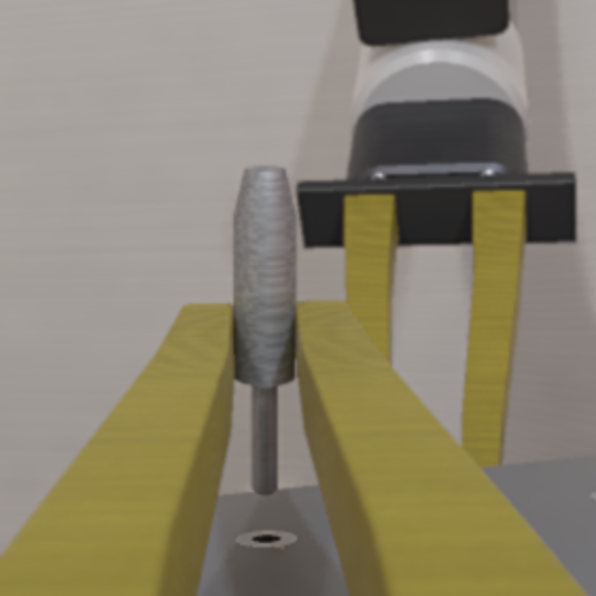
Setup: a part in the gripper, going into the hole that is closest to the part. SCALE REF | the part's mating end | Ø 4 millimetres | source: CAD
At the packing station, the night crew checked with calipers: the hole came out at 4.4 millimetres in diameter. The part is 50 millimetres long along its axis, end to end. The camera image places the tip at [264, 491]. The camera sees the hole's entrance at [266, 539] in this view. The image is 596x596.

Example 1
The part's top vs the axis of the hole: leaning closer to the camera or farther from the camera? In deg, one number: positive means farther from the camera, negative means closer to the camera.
-11
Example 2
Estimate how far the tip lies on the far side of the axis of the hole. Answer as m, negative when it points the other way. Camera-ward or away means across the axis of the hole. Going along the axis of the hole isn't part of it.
0.0044
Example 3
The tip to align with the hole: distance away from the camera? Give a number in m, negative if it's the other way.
-0.0044
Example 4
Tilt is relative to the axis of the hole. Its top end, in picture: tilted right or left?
right
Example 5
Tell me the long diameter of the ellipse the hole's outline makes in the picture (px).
30 px
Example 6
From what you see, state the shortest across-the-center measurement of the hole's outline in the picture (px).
8 px
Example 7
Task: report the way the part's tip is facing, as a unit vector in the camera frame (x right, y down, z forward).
[0.00, 0.99, 0.12]
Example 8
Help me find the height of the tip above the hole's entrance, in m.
0.0059 m
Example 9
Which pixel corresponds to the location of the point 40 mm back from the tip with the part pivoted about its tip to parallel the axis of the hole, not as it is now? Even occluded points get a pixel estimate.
[257, 226]
